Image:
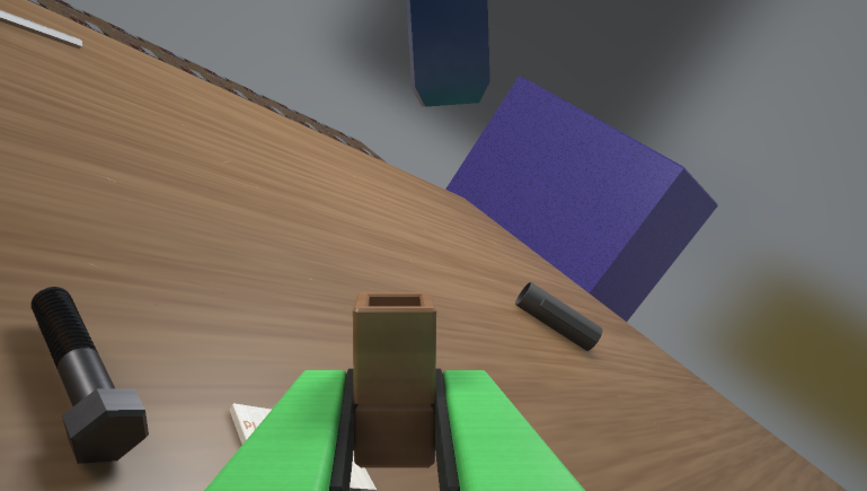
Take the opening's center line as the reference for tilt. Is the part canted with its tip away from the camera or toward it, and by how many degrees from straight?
Tip away from the camera, 5°

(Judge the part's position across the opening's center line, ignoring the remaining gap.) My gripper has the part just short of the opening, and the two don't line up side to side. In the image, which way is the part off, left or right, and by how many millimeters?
Right, 6 mm

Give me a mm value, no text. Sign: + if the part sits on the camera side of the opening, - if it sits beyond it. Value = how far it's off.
24

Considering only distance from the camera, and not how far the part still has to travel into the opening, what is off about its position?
It is too close to the camera

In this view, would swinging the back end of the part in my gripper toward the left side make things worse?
Yes

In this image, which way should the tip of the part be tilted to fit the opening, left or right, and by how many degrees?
Left, 4 degrees

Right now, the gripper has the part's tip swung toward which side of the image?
Right
